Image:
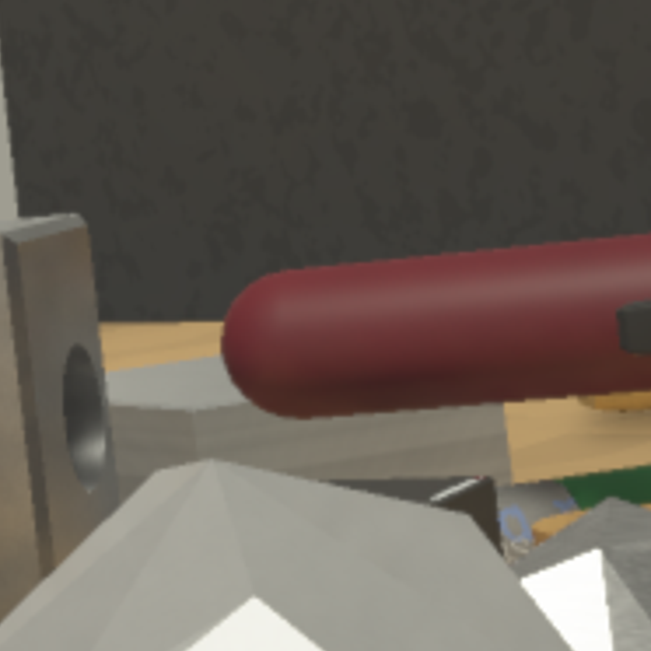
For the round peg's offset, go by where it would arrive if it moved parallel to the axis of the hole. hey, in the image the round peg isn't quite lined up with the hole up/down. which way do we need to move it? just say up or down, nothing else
down
